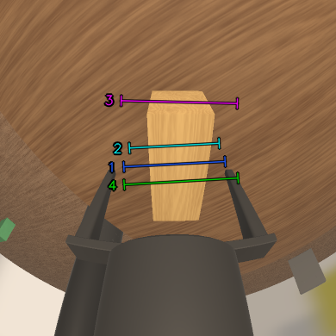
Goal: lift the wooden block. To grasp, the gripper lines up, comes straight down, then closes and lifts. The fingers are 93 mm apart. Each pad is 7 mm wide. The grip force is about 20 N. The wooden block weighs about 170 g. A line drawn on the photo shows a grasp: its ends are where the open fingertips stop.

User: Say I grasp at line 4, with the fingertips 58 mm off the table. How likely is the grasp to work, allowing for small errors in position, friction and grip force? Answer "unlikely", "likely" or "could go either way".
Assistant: unlikely
